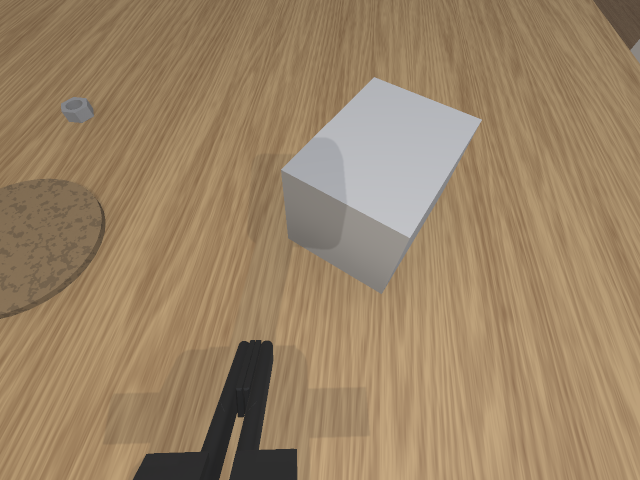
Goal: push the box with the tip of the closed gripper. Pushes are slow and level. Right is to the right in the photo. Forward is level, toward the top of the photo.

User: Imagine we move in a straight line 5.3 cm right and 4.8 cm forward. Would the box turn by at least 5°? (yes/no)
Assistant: yes
